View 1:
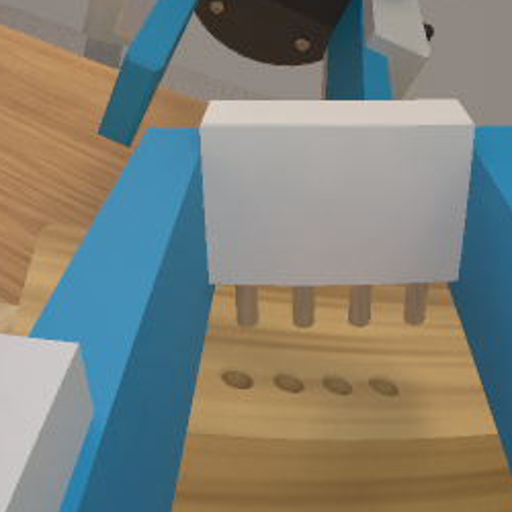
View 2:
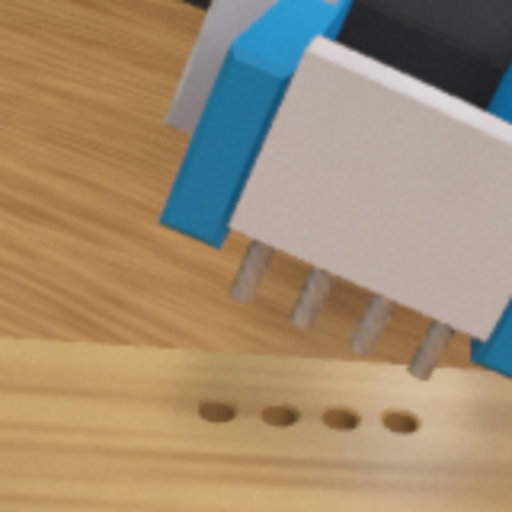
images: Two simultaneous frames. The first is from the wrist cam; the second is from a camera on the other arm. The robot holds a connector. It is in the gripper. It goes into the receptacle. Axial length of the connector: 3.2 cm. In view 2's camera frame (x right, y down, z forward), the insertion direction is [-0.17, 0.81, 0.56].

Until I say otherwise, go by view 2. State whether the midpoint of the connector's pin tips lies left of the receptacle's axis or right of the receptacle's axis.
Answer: right
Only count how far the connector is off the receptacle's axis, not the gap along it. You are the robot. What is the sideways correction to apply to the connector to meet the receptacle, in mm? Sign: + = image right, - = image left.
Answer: -0.9 mm
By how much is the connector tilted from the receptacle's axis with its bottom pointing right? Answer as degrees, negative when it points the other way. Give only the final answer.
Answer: -15
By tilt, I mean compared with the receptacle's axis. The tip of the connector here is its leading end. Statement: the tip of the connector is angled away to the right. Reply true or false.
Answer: false
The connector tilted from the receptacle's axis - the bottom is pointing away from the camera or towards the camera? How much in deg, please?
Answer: towards, 6°
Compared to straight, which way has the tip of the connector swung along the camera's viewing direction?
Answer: Toward the camera
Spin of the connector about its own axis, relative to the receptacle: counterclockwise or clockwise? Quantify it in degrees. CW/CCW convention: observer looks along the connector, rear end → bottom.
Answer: clockwise, 13°
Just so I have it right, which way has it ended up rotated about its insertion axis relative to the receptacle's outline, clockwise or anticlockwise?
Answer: Clockwise
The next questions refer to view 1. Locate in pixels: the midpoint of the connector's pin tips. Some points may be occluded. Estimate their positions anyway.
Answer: [331, 321]
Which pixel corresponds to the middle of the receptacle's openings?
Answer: [314, 382]
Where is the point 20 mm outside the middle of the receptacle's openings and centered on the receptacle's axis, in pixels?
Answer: [352, 273]
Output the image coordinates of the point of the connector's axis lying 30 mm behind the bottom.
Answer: [336, 129]
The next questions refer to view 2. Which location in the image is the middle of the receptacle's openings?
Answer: [309, 415]
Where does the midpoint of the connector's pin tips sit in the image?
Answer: [330, 335]
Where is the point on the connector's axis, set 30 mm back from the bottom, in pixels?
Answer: [435, 120]
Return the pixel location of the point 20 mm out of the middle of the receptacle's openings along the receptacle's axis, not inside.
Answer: [331, 281]
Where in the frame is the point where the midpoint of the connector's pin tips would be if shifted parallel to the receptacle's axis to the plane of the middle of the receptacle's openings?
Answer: [317, 413]
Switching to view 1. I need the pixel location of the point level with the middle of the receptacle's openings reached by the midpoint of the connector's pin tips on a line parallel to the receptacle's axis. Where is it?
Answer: [309, 385]
